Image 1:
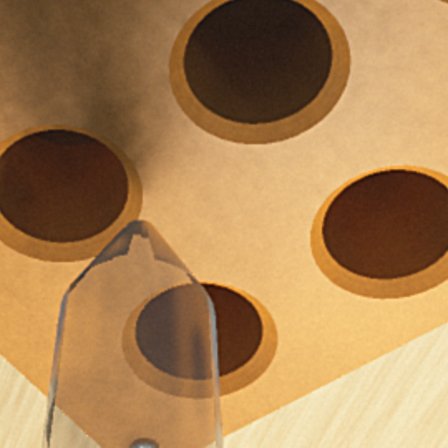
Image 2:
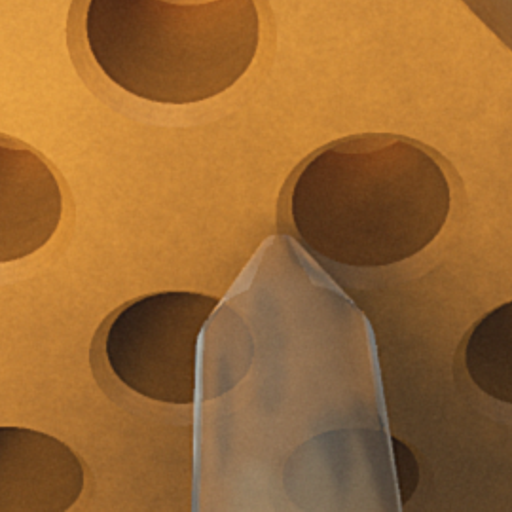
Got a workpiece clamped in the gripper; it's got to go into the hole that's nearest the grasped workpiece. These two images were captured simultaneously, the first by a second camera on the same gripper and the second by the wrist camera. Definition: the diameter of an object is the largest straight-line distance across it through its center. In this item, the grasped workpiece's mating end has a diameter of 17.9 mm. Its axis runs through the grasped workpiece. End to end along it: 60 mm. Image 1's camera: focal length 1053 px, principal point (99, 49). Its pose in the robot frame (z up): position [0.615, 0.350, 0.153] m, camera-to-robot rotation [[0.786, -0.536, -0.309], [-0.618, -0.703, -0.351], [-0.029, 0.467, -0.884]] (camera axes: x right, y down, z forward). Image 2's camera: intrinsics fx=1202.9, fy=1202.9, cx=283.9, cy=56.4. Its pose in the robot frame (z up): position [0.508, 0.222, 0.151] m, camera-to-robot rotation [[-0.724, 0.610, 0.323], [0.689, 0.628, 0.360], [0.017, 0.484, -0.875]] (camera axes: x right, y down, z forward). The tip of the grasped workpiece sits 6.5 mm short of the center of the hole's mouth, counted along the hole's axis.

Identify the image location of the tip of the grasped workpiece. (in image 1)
(139, 233)
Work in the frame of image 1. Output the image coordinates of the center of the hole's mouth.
(58, 196)
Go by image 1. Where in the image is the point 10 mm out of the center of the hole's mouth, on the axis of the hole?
(53, 243)
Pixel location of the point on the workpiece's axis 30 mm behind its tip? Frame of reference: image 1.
(133, 412)
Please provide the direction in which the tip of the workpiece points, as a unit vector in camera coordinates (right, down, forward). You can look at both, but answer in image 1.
[0.06, -0.46, 0.89]
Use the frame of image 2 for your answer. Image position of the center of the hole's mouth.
(372, 213)
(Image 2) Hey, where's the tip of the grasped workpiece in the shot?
(279, 249)
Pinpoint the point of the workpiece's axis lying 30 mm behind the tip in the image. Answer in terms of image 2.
(293, 461)
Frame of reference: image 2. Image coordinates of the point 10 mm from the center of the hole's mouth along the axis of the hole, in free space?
(379, 268)
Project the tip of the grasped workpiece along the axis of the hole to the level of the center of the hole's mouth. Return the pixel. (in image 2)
(278, 214)
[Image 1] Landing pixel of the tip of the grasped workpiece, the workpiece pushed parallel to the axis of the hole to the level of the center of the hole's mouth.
(139, 203)
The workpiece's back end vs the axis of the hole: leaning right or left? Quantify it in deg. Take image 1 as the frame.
Left, 2 deg
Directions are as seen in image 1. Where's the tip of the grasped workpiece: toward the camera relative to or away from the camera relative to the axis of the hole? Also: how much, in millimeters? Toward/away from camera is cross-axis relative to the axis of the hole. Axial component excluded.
Away, 0.5 mm
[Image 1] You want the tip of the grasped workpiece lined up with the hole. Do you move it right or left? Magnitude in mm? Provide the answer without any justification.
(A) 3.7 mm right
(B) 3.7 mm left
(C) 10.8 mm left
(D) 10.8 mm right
C
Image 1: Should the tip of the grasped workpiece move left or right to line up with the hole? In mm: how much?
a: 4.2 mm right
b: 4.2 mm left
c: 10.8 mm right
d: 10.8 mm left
d
